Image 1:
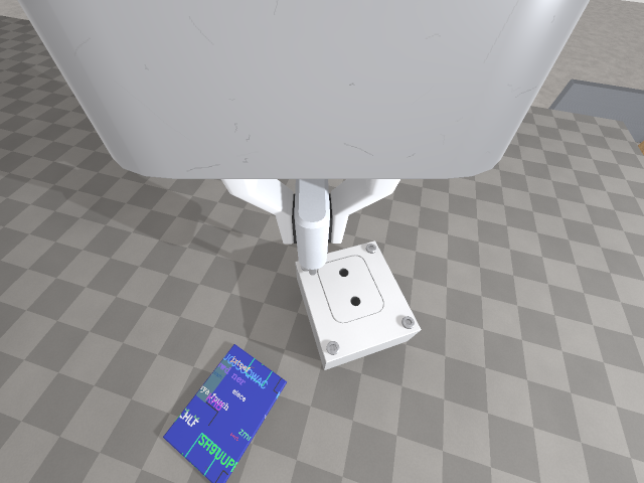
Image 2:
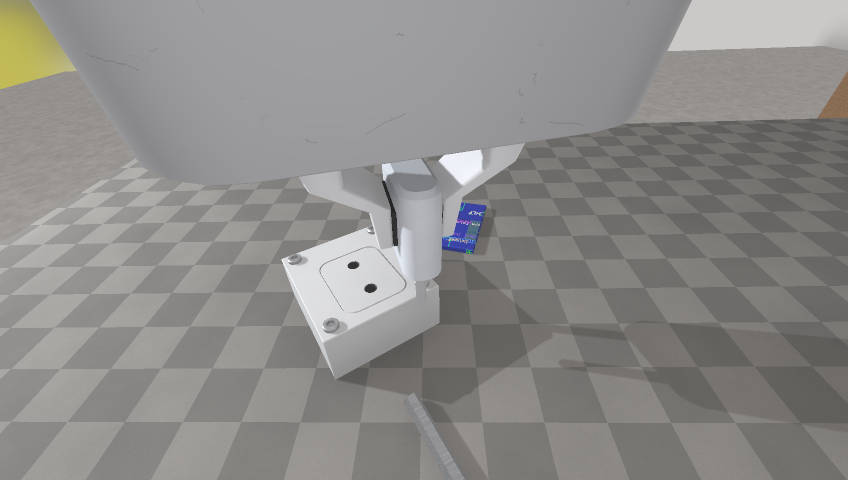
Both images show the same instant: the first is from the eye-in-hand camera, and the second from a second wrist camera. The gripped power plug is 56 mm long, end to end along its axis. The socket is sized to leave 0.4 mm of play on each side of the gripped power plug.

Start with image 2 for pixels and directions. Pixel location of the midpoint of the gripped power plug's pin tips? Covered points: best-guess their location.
[415, 284]

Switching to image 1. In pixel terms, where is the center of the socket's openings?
[349, 286]

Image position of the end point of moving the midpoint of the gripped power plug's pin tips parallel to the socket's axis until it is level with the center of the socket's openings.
[312, 261]

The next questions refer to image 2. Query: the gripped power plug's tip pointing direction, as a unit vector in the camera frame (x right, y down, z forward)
[0.02, 0.79, 0.62]

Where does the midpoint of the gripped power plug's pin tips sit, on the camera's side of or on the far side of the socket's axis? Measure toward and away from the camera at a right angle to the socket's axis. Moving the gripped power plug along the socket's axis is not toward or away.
camera's side

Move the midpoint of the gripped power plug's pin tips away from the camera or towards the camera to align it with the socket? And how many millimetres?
away, 14.5 mm

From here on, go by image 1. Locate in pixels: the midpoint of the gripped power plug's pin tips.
[312, 258]

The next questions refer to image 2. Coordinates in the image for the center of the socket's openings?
[361, 276]

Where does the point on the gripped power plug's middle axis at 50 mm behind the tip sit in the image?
[410, 183]

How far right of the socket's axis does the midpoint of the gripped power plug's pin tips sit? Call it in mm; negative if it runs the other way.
+23.4

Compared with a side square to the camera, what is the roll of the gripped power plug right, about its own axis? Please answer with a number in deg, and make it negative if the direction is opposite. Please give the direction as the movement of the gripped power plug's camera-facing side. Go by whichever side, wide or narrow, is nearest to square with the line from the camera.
+13

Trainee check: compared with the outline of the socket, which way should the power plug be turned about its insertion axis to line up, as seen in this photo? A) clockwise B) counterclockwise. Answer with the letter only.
B

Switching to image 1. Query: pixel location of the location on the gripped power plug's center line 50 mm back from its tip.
[312, 201]

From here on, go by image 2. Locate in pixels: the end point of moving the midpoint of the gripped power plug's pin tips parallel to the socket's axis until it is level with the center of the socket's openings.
[415, 290]

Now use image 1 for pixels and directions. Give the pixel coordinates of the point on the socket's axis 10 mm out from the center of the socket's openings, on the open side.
[351, 279]
